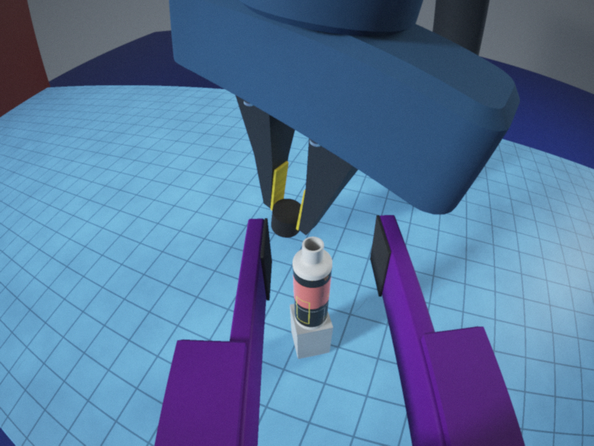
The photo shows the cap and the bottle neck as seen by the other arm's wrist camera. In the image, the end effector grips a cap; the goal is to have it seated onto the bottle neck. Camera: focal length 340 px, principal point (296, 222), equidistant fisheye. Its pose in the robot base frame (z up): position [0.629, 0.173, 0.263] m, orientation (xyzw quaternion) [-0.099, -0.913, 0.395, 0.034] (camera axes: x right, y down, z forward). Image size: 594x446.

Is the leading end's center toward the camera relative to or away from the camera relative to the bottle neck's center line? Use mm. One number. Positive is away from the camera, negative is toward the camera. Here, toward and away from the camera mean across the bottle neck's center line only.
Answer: 13.5

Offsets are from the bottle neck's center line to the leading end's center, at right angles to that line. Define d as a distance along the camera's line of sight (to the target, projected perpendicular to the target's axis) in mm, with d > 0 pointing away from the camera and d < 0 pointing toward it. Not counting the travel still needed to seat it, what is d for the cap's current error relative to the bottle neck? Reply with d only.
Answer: 13.5

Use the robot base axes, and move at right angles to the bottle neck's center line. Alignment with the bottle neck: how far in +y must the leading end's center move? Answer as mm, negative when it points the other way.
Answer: 16.3

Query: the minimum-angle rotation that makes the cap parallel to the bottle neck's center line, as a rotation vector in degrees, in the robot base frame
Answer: [12, 5, 0]

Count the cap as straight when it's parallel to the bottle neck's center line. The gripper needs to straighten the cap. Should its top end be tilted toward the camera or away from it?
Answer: away

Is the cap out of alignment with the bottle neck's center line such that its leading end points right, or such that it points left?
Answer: left

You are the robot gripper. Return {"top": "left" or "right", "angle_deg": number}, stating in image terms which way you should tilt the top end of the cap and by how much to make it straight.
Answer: {"top": "left", "angle_deg": 8}

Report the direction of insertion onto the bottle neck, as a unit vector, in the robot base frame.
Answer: [0.00, 0.00, -1.00]
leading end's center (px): (285, 225)
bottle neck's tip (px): (313, 244)
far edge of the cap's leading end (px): (286, 213)
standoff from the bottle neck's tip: 2.1 mm
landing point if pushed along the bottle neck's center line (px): (286, 228)
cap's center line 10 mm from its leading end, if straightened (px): (285, 212)
